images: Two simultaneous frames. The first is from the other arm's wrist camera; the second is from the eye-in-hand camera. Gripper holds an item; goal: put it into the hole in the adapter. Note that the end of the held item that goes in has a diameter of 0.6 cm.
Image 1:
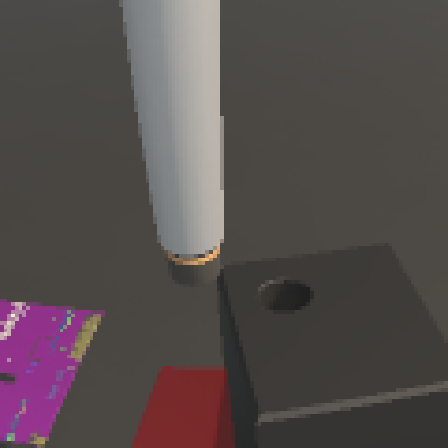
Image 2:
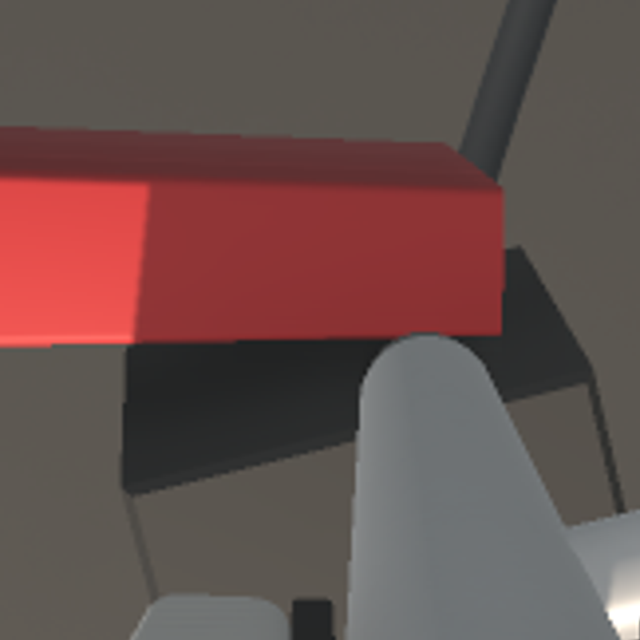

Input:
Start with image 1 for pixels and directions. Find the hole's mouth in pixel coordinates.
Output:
(284, 295)

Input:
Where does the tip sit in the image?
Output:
(195, 270)

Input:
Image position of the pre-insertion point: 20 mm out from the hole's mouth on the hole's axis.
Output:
(281, 146)

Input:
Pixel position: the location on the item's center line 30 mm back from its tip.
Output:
(171, 19)

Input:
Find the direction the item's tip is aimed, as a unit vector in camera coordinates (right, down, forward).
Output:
[0.00, 0.89, 0.45]

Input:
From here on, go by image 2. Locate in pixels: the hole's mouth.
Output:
(479, 522)

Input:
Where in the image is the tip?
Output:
(423, 382)

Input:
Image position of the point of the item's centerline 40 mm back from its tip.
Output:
(462, 572)

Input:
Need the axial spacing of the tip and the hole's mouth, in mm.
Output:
6.2 mm

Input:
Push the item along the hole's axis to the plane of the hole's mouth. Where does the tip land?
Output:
(415, 359)

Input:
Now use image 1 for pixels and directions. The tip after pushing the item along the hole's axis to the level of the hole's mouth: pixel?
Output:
(199, 313)

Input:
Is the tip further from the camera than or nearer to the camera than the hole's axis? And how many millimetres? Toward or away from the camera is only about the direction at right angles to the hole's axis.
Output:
Nearer, 2.7 mm

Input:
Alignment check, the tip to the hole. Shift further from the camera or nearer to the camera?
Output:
Further

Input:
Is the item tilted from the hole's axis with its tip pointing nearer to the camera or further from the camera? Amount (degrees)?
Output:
Further, 2 degrees

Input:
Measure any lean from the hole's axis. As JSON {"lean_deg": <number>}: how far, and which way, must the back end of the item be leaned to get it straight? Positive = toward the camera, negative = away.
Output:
{"lean_deg": -2}

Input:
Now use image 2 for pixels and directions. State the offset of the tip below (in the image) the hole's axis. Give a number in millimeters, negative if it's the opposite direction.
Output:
-9.8

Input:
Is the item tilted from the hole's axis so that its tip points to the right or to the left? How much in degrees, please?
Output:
Right, 2 degrees
